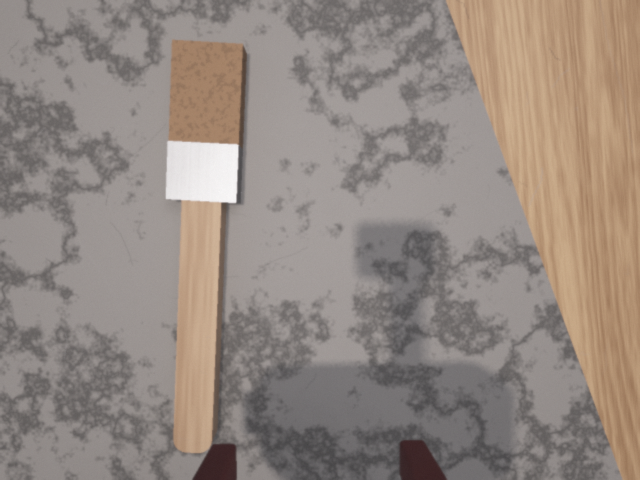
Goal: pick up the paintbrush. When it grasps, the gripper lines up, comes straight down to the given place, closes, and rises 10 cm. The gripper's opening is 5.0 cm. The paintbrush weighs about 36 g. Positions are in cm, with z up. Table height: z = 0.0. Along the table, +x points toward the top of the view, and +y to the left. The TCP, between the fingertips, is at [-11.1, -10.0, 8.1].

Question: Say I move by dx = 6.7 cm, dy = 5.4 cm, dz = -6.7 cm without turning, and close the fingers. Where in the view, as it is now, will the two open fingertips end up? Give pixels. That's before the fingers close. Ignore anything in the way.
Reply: [143, 234] and [254, 233]

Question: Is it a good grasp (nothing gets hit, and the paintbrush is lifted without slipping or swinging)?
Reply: No

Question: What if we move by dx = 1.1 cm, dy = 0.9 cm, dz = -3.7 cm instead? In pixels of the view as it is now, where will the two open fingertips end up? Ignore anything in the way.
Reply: [229, 380] and [357, 378]

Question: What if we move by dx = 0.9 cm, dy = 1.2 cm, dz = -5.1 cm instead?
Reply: [230, 373] and [347, 371]
